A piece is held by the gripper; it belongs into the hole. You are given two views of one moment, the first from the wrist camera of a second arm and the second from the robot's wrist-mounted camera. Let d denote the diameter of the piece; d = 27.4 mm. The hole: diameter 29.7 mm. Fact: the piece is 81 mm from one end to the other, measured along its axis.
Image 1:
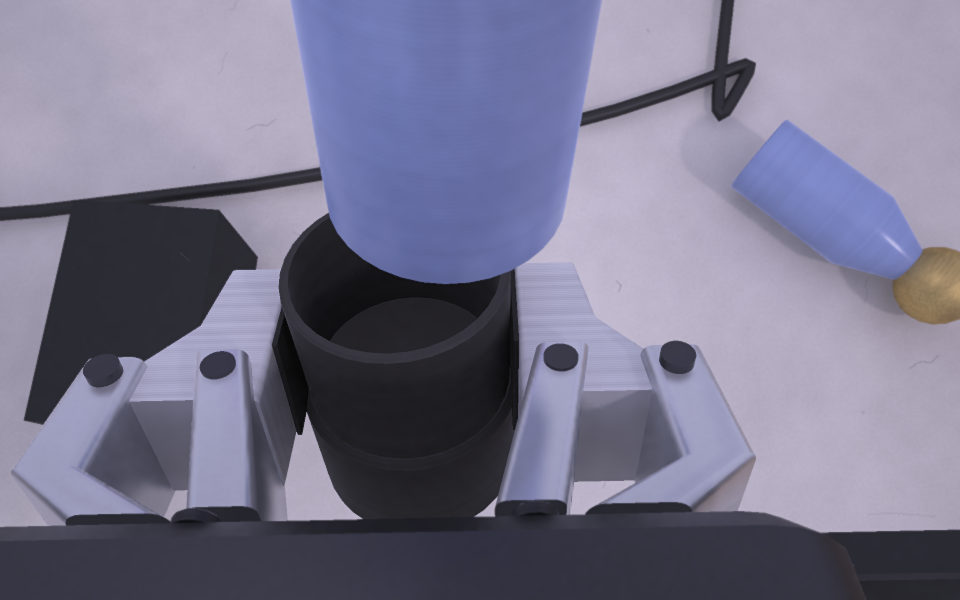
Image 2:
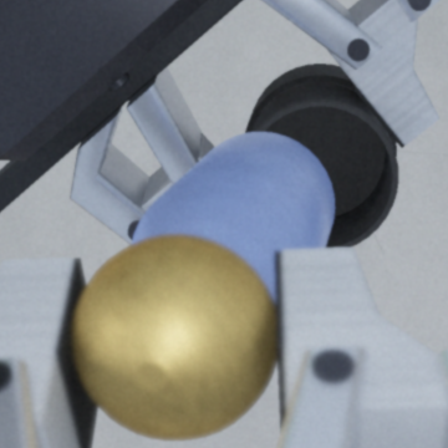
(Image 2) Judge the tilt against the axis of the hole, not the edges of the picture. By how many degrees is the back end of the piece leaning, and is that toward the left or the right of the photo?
5°, toward the left.

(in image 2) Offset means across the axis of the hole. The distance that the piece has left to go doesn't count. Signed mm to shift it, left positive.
-11 mm

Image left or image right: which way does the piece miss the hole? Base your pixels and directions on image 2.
Image left
